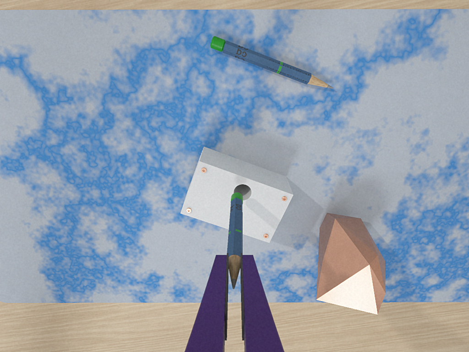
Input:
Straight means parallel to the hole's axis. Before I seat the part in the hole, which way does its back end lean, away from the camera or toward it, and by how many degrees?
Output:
Toward the camera, by 2 degrees.
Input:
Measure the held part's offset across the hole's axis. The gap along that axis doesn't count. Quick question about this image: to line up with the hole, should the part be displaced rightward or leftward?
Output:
It should be displaced rightward.
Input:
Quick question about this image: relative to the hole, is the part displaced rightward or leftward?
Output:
It's displaced leftward.
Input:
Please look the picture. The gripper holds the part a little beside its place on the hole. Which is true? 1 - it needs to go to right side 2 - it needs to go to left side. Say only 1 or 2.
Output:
1
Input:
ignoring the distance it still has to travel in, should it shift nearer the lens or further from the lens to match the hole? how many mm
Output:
further from the lens, 1.4 mm
